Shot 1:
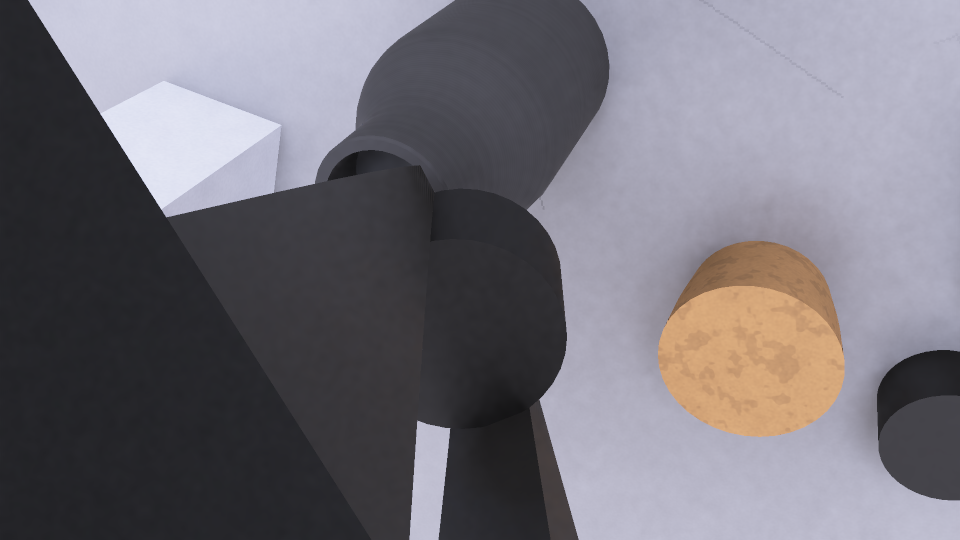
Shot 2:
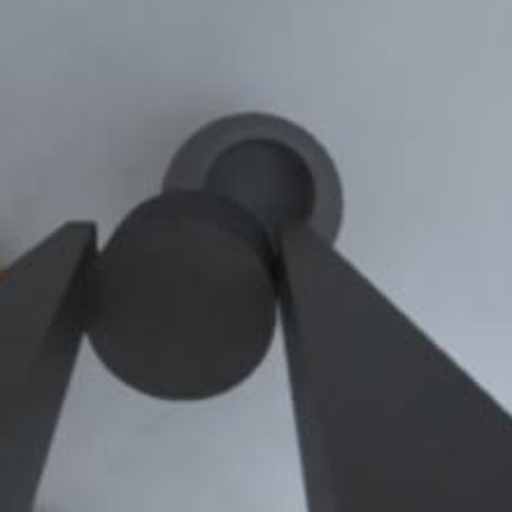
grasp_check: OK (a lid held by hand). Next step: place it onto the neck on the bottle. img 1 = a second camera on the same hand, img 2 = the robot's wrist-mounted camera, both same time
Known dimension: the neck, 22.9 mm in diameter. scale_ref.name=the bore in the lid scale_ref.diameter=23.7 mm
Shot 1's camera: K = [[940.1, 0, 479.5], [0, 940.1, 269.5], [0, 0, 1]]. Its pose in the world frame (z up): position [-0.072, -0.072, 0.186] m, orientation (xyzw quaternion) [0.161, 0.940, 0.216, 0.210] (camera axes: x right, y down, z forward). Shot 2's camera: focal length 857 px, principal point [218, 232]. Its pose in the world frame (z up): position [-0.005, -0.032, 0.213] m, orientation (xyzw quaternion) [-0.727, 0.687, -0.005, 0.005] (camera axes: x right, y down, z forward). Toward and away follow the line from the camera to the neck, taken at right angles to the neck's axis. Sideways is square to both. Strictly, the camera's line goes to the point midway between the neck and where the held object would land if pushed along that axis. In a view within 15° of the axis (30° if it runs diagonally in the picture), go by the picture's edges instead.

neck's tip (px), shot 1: [382, 209]
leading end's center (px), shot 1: [464, 278]
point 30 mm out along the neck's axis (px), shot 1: [282, 312]
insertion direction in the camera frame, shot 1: [0.32, -0.47, 0.82]
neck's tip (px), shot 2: [259, 194]
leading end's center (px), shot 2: [191, 272]
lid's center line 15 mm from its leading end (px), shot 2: [180, 308]
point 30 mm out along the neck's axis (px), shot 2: [270, 180]
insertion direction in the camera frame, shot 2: [0.00, 0.01, 1.00]
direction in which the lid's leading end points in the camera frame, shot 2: [0.07, -0.28, 0.96]
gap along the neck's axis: 9 mm
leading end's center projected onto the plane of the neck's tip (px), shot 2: [192, 271]
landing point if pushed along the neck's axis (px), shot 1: [485, 248]
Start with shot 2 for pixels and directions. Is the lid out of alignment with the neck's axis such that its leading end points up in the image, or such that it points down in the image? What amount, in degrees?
up, 16.9 degrees
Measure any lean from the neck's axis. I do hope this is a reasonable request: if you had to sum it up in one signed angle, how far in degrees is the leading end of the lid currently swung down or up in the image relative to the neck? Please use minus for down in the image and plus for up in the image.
+16.9°
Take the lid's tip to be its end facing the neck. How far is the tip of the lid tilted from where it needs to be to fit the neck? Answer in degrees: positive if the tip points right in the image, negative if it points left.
+4.0°
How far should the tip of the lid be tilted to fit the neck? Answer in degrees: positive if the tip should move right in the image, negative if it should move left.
-4.0°
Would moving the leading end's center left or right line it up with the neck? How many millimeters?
right, 11 mm
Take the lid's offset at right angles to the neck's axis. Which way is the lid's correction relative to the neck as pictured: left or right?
Right
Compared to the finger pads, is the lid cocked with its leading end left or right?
right
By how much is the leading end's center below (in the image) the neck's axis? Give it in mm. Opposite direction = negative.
13
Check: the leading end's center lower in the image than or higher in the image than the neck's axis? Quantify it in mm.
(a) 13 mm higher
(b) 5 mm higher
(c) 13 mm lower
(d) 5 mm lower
c
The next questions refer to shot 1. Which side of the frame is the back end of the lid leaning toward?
Right
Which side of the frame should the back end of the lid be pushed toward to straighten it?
Left
